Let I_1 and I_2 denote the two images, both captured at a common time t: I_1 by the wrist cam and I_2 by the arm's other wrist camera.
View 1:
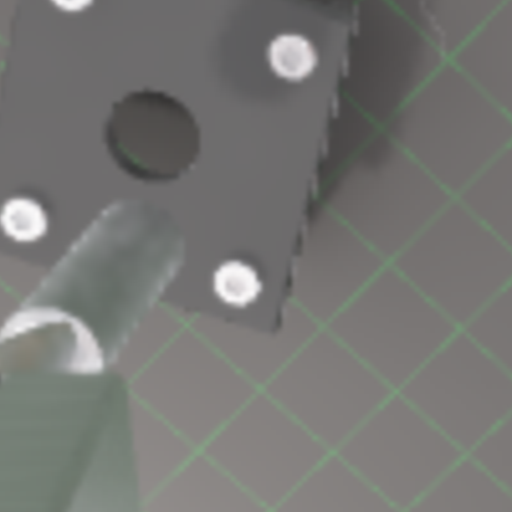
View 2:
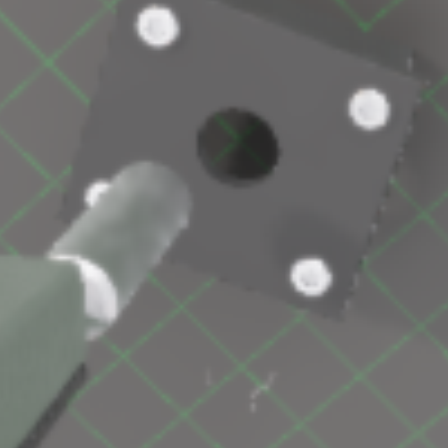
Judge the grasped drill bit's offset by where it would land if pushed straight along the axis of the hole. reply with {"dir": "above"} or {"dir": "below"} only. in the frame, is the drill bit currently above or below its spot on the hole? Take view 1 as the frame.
{"dir": "below"}
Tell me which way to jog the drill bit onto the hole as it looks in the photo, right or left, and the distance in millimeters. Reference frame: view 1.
Left, 2 millimeters
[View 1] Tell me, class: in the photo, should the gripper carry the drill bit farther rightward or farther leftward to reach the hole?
It should carry it farther leftward.
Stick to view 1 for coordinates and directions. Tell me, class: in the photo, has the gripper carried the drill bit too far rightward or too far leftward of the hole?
It has carried it too far rightward.
